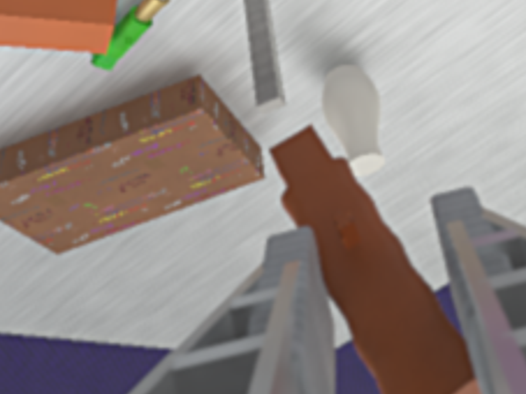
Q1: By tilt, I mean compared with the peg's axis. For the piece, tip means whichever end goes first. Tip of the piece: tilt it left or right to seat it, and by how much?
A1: Right by 16°

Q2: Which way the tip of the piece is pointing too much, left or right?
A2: It points too much to the left.

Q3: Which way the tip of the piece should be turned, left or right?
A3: It should be turned to the right.

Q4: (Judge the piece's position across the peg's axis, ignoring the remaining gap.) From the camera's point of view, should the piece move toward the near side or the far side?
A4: Toward the far side.

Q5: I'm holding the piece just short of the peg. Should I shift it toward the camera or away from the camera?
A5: I should shift it away from the camera.

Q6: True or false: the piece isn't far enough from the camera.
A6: True

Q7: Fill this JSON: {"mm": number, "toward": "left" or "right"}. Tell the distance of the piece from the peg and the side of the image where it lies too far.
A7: {"mm": 3.3, "toward": "right"}

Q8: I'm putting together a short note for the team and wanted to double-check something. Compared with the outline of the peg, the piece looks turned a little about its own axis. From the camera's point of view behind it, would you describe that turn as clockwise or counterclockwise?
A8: Clockwise

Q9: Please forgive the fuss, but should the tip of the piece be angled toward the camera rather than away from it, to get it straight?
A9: Yes

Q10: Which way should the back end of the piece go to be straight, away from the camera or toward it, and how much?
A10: Away from the camera, 12 degrees.

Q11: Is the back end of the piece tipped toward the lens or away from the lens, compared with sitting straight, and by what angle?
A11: Toward the lens, 12°
